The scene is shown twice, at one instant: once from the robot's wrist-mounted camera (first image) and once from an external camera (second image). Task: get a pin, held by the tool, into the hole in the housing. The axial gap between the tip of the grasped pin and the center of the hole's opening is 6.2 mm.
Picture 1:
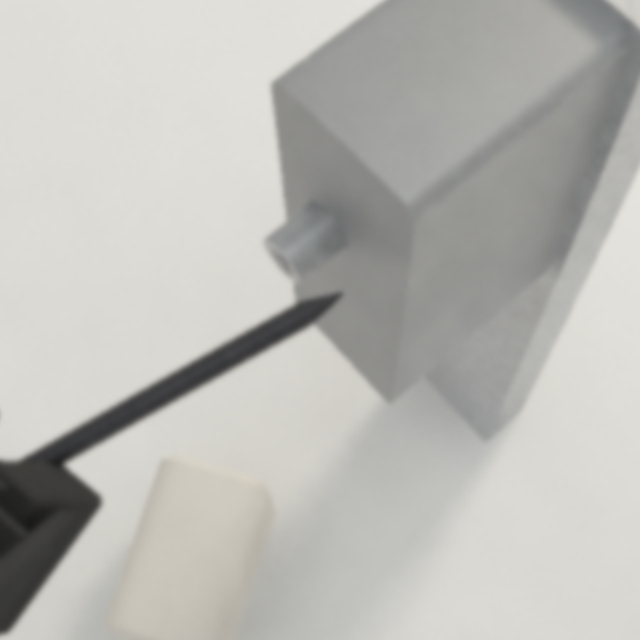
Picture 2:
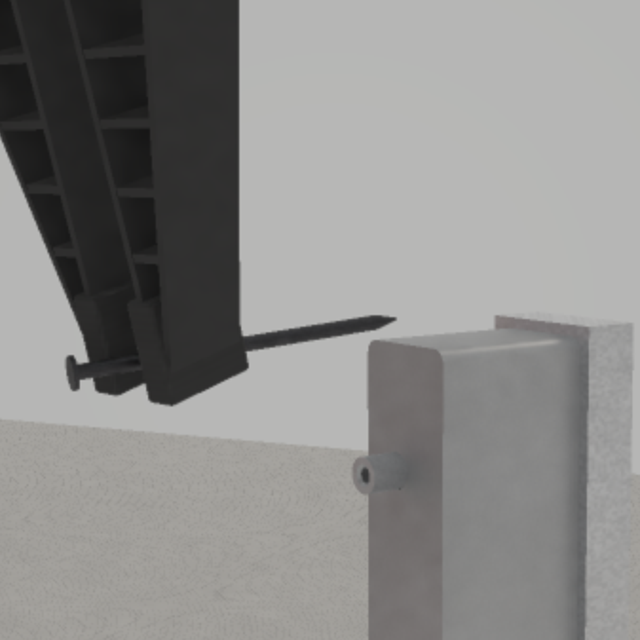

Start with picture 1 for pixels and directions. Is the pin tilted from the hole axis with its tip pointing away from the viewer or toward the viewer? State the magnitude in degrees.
Toward, 10 degrees

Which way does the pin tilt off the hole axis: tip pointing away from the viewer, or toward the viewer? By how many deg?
Toward, 10 degrees

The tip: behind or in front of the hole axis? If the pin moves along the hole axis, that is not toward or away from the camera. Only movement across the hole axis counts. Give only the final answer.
In front

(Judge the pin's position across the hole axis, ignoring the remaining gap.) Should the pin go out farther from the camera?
Yes

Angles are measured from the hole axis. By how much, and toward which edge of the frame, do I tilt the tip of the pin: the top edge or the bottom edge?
10° toward the top edge
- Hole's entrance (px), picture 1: [281, 261]
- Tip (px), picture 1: [342, 293]
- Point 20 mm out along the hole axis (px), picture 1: [169, 352]
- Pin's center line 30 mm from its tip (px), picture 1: [93, 432]
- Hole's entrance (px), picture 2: [363, 475]
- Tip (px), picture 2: [396, 318]
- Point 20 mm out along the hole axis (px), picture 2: [282, 487]
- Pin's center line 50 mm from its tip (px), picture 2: [148, 360]
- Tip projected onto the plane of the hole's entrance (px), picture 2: [422, 316]
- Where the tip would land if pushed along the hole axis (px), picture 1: [386, 257]
